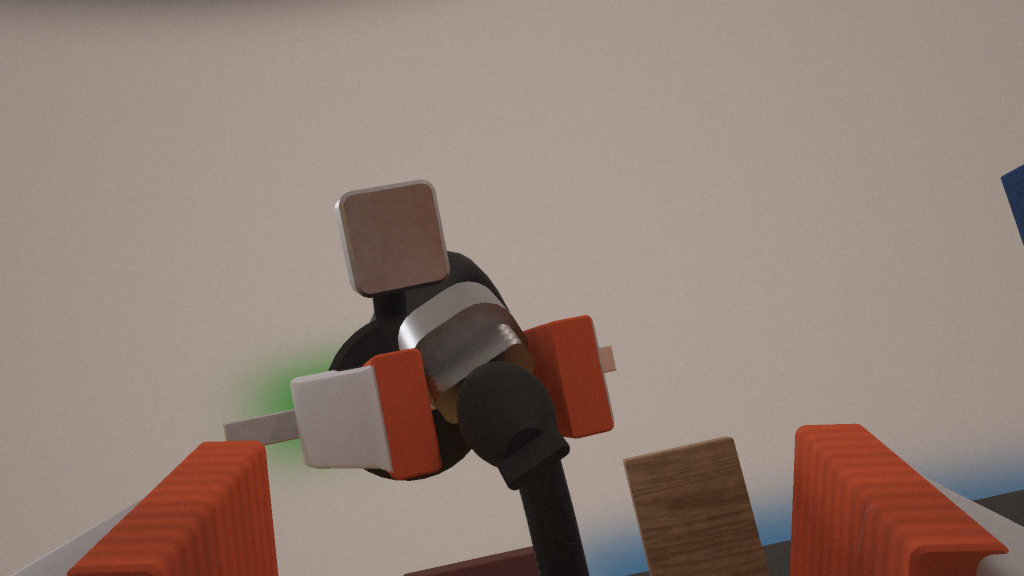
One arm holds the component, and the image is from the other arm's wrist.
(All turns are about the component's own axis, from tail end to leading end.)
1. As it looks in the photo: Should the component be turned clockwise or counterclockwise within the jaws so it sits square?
Clockwise

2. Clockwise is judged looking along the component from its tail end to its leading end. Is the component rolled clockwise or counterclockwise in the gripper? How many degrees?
26° clockwise

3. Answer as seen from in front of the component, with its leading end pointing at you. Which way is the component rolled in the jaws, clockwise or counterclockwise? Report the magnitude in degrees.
26° counterclockwise

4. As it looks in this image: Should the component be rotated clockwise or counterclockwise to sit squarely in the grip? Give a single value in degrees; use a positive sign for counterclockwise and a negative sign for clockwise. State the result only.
-26
